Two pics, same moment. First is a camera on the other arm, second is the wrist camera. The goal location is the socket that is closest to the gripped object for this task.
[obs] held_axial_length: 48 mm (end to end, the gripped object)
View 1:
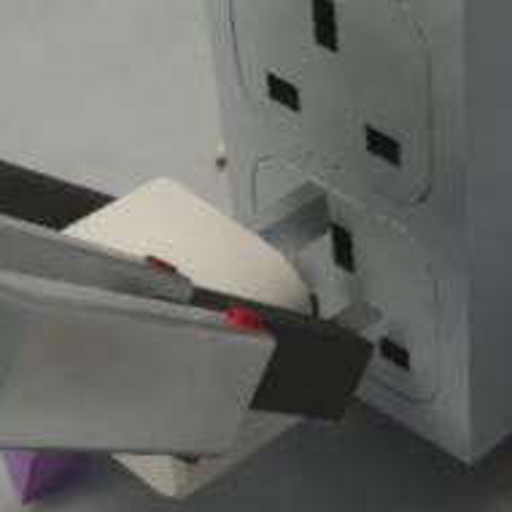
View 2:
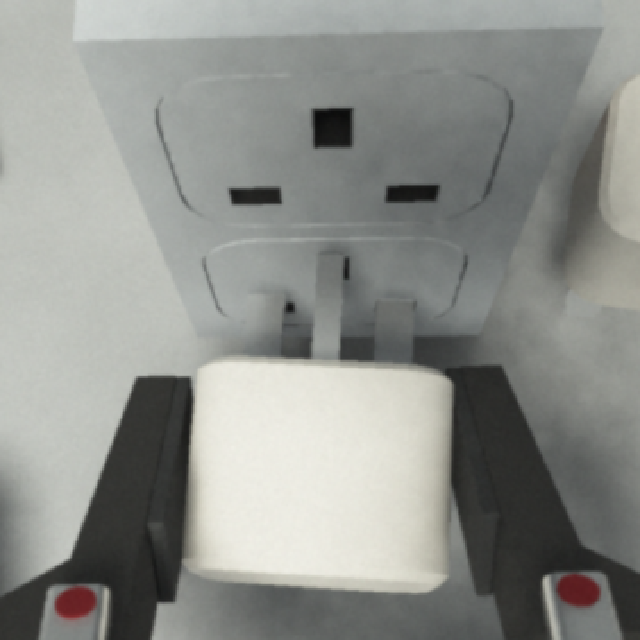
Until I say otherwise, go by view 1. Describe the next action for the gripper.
Tilt the gripped object's back end 4° to the near side, pivoting on its tip. Shift the gripped object 8 mm toward the bottom of the picture and 7 mm to the far side. Then guide it straight in.
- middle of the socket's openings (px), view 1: (345, 283)
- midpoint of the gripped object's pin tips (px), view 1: (326, 240)
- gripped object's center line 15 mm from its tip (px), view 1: (258, 282)
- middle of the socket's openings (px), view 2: (334, 286)
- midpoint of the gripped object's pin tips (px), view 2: (330, 278)
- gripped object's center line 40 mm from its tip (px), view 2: (317, 525)
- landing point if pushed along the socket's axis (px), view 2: (330, 261)
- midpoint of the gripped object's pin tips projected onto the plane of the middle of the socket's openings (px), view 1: (339, 232)
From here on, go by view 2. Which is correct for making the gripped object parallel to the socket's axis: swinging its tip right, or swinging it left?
left
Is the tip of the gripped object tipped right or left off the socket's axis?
right
